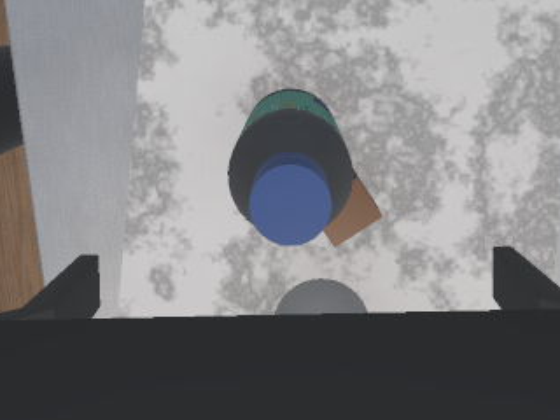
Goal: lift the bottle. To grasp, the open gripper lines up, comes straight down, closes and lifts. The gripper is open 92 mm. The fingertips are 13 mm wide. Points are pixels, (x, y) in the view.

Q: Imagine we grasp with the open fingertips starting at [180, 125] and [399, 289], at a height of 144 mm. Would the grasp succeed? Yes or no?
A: No
